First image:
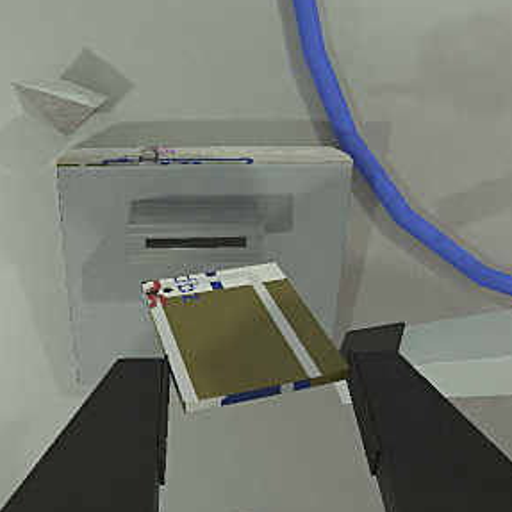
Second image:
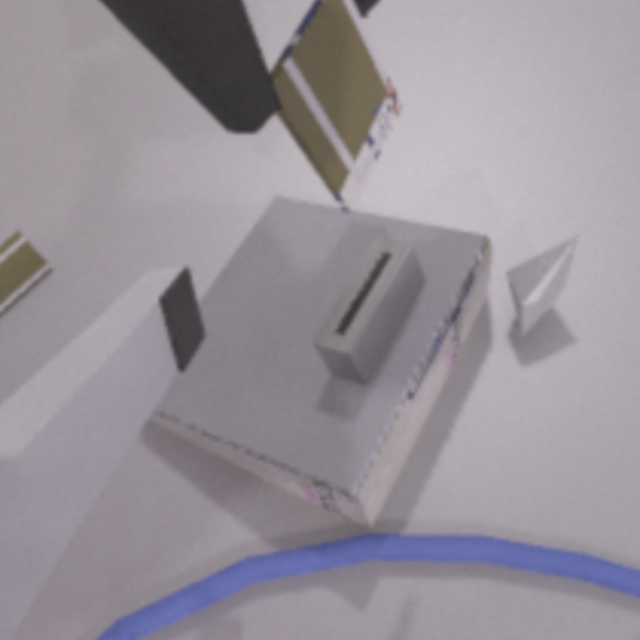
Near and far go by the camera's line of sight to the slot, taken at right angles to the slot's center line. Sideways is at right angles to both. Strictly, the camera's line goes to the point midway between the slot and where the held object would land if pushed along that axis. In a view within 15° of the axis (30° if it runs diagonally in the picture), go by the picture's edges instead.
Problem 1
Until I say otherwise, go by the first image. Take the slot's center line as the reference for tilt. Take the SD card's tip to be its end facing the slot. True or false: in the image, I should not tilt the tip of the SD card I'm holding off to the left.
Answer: True

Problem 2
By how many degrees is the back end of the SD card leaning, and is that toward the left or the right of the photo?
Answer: 11°, toward the right.

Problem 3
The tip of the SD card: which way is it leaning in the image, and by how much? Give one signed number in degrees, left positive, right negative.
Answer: 11°

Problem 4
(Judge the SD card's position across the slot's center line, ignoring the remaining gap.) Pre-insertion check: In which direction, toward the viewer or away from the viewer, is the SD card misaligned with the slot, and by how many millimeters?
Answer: Toward the viewer, 17 mm

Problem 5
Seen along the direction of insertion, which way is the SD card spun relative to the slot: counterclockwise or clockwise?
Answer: It's spun counterclockwise.

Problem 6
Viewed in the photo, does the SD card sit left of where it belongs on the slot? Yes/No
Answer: No
